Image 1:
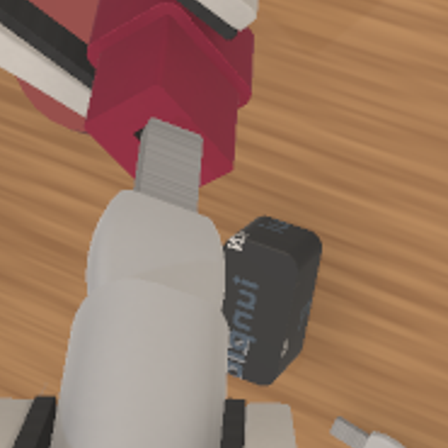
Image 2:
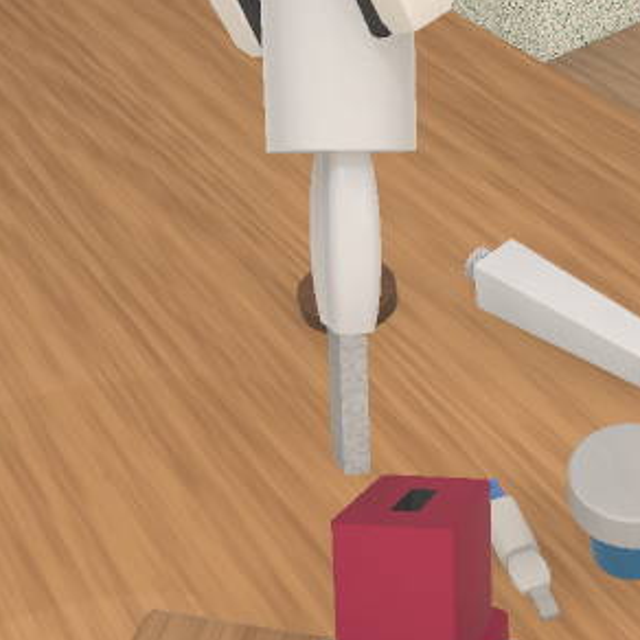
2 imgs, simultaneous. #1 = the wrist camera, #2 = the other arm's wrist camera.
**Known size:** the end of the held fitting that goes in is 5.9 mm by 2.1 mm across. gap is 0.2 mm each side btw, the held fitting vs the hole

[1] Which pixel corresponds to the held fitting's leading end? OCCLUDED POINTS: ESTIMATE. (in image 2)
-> [350, 466]
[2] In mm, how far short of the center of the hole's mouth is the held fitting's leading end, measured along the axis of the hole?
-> 4 mm
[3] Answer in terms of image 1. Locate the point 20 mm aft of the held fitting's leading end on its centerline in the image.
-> [156, 279]
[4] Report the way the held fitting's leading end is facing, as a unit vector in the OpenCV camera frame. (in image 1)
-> [0.01, -0.59, 0.81]
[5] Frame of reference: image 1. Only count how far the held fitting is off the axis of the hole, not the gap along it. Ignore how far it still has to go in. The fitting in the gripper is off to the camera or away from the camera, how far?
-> To the camera, 5 mm.
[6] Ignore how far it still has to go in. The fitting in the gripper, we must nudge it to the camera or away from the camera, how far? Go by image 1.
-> Away from the camera, 5 mm.
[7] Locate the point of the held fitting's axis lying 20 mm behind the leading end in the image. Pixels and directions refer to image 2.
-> [343, 224]
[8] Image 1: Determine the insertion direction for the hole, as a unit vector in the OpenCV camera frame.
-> [0.02, -0.58, 0.82]
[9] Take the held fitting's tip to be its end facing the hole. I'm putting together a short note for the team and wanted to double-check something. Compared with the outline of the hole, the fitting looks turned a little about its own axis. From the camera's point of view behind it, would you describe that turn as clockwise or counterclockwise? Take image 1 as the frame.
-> Counterclockwise
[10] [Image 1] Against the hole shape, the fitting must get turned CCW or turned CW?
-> CW
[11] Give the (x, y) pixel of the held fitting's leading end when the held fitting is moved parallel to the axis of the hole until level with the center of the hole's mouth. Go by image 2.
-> [352, 508]
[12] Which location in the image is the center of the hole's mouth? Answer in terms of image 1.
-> [159, 147]
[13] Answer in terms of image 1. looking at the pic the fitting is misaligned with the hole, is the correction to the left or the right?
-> to the left
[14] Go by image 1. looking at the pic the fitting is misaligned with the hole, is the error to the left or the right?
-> to the right
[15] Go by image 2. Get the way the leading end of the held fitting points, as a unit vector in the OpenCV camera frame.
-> [0.01, 0.99, 0.14]
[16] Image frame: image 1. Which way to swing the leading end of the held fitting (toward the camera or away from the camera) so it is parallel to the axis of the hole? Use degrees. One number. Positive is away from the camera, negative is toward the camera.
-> 1
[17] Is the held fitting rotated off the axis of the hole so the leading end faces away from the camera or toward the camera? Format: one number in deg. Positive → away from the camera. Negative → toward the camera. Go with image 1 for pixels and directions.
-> -1
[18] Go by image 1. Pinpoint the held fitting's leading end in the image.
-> [172, 132]
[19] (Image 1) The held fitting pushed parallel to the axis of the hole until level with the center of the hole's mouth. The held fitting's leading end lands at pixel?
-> [175, 110]
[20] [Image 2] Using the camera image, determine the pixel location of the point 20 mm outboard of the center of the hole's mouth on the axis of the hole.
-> [408, 266]
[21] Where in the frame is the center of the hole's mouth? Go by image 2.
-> [414, 499]
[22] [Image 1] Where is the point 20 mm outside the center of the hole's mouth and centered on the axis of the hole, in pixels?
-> [140, 287]
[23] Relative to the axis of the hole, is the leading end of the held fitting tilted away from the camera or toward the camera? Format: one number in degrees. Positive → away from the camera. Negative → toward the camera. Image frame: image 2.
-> -1
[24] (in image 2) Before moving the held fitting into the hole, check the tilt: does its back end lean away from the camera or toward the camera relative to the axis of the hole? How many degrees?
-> Away, 1 deg
